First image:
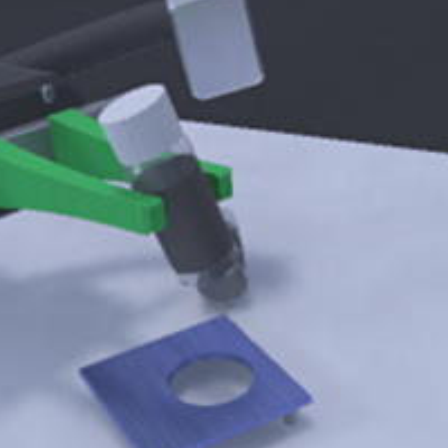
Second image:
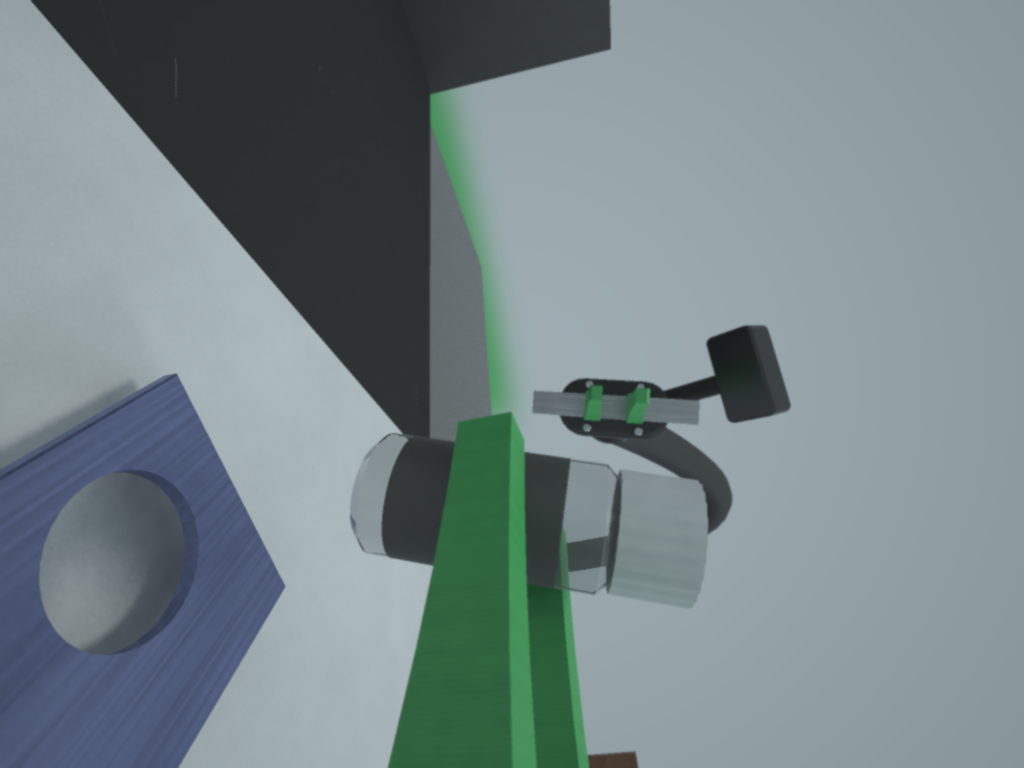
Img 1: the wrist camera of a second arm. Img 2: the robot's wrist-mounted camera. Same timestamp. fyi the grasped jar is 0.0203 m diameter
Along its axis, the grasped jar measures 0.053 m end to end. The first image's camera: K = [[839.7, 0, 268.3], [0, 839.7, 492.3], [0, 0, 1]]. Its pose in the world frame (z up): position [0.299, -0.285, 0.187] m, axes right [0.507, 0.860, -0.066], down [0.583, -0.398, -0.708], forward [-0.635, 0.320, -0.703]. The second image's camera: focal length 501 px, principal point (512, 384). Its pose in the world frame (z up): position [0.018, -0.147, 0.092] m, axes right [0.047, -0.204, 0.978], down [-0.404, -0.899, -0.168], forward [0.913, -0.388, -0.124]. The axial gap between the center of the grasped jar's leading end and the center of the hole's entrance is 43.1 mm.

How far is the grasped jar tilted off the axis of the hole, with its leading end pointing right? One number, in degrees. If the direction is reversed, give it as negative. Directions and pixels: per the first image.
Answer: 17
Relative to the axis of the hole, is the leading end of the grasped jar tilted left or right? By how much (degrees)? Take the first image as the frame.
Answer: 17° right
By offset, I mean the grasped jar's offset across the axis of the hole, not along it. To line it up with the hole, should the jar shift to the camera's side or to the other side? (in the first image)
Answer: the other side
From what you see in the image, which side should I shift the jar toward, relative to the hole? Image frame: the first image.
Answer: The left
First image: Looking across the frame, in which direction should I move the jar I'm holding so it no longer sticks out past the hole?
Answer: To the left.
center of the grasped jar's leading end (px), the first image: (210, 270)
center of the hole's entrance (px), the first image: (211, 377)
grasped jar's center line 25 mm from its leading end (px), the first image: (175, 197)
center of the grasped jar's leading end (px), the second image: (372, 490)
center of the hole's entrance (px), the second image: (132, 556)
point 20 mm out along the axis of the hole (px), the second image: (237, 541)
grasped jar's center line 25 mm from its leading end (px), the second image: (516, 513)
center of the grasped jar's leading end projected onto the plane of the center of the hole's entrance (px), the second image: (149, 523)
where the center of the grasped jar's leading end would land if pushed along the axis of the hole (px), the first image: (225, 383)
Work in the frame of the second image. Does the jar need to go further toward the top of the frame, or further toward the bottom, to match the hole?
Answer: Further toward the bottom
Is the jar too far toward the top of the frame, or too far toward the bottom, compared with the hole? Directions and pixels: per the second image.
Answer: Too far toward the top
